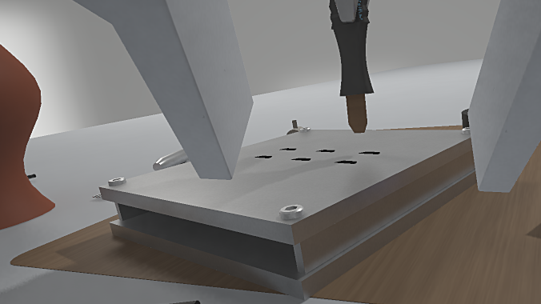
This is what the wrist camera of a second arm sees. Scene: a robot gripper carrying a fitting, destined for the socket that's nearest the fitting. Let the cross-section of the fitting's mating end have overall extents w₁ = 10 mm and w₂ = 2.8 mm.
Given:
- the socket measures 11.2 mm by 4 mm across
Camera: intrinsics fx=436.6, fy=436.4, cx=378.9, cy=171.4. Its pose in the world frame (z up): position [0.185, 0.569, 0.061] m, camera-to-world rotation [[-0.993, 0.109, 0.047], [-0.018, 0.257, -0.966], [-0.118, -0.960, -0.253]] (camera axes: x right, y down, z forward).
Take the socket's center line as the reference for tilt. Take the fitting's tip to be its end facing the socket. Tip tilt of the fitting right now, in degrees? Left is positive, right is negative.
+2°
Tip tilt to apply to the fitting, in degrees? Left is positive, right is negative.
-2°
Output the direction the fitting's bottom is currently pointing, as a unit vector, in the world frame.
[0.03, 0.12, -0.99]
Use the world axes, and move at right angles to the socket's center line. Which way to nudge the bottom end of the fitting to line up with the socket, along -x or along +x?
-x
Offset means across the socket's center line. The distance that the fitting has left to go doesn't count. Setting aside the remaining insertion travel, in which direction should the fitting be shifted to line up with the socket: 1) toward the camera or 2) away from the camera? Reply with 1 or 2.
1
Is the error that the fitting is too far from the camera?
Yes
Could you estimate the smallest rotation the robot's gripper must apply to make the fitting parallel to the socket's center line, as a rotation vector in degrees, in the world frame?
[-7, 2, 0]
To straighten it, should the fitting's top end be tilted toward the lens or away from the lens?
Toward the lens, 7 degrees.
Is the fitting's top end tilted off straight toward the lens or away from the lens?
Away from the lens, 7 degrees.
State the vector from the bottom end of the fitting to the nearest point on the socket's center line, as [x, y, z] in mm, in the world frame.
[-3.5, 3.1, 0.0]
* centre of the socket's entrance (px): (370, 152)
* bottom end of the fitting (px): (360, 132)
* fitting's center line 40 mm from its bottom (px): (351, 37)
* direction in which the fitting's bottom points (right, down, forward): [0.09, 0.99, 0.14]
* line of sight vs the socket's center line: 78°
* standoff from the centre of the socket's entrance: 8.5 mm
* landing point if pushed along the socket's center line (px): (362, 152)
